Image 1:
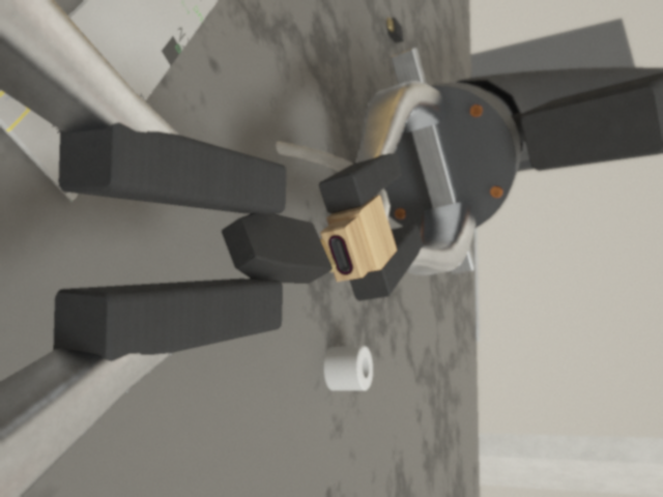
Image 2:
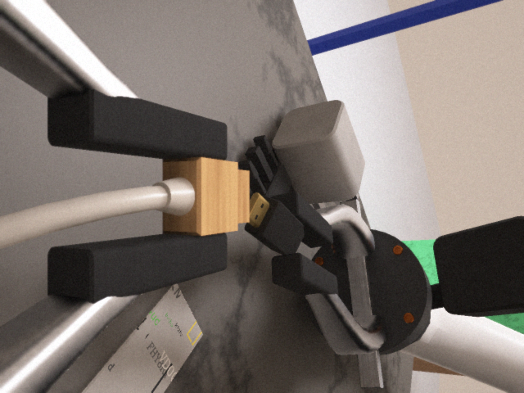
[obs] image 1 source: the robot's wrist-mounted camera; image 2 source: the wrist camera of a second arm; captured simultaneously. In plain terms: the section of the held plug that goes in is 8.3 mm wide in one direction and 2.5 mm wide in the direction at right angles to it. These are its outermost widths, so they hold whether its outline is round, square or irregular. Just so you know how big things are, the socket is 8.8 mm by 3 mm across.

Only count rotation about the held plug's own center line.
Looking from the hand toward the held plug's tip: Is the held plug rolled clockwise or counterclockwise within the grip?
Counterclockwise

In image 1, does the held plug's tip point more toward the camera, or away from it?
Away
